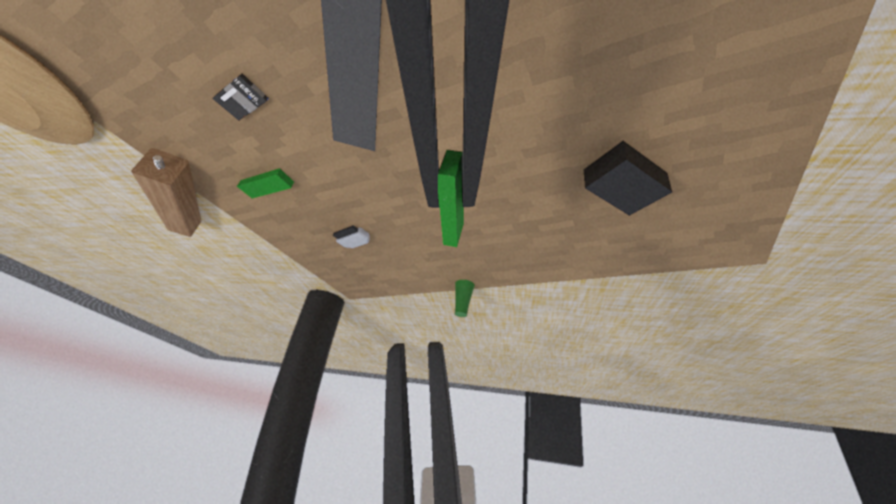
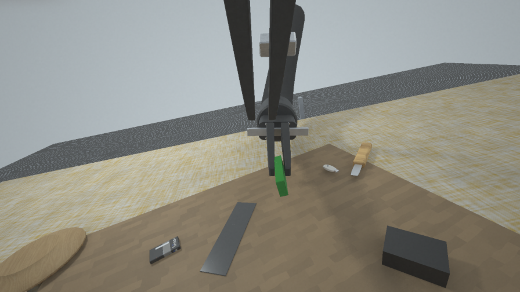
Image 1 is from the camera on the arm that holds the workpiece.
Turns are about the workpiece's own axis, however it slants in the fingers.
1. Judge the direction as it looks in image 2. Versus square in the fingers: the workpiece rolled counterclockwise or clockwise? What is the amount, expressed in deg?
Counterclockwise, 14°
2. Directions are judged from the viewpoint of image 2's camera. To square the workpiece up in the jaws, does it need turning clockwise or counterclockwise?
Clockwise
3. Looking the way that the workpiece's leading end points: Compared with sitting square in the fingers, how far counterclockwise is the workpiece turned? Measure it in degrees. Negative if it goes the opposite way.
-14
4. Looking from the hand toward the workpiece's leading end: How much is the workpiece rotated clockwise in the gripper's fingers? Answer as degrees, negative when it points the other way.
14
